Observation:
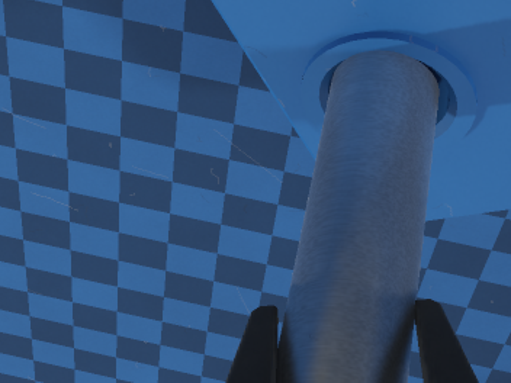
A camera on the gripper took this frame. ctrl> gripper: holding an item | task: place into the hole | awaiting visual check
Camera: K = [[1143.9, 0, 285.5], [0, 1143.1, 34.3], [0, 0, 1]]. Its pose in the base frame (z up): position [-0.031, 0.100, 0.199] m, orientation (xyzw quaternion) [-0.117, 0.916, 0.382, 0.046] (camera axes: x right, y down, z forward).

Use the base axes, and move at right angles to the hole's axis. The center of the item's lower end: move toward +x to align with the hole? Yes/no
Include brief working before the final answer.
Move to the right ≈ 0.8 mm, along [-0.99, -0.14, 0.00]
Move further from the camera ≈ 3.8 mm, along [-0.14, 0.99, 0.00]
x: 0.8 × -0.99 + 3.8 × -0.14 = -1.3 mm
So: no
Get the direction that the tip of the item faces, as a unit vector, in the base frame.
[0.00, 0.00, -1.00]
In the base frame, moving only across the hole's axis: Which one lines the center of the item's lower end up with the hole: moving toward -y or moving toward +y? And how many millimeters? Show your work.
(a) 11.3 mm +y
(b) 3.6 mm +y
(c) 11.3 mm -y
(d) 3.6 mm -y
Move to the right ≈ 0.8 mm, along [-0.99, -0.14, 0.00]
Move further from the camera ≈ 3.8 mm, along [-0.14, 0.99, 0.00]
y: 0.8 × -0.14 + 3.8 × 0.99 = 3.6 mm
So: b
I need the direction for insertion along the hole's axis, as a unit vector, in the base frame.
[0.00, 0.00, -1.00]
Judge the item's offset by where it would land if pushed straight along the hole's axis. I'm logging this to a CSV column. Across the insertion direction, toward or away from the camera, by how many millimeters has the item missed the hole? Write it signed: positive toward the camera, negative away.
3.8
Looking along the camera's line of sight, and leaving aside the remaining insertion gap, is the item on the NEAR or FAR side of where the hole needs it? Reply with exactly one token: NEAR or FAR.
NEAR
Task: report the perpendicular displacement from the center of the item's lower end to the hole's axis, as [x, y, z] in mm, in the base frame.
[-1.4, 3.6, 0.0]
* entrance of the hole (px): (387, 102)
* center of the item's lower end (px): (385, 88)
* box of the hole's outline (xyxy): [326, 58, 449, 142]
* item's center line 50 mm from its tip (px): (350, 314)
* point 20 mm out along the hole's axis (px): (375, 182)
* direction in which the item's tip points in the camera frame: [0.17, -0.69, 0.70]
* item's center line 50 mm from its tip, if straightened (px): (350, 314)
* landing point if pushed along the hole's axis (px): (385, 88)
